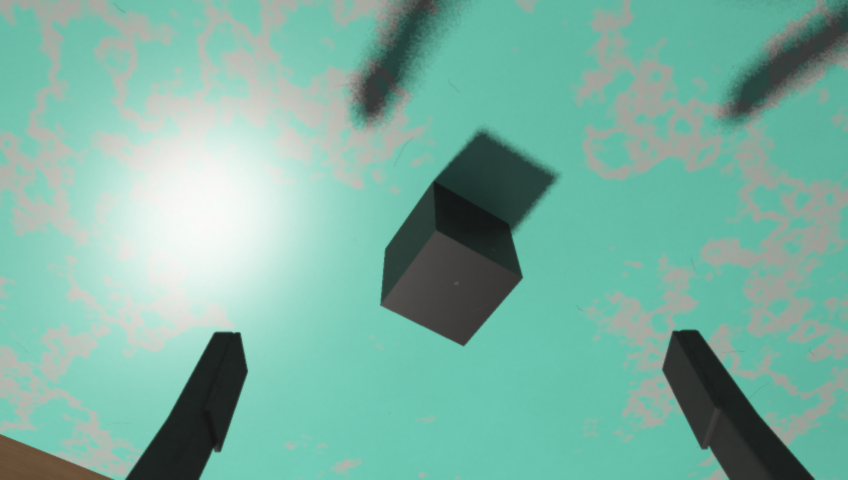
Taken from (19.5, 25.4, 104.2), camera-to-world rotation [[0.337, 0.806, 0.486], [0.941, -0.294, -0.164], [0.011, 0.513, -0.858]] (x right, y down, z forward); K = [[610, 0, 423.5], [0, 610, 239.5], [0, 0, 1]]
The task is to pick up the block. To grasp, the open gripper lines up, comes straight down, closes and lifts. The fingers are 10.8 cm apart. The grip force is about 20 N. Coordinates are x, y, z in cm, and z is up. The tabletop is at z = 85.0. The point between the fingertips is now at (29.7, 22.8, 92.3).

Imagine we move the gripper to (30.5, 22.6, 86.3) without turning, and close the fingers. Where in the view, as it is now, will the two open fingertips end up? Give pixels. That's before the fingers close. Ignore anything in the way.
(292, 255) and (602, 255)

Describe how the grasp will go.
It's held firmly, and lifts cleanly.

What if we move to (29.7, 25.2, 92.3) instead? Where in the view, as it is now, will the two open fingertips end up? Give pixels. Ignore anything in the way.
(329, 326) and (760, 325)

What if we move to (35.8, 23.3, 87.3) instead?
(368, 376) and (656, 374)
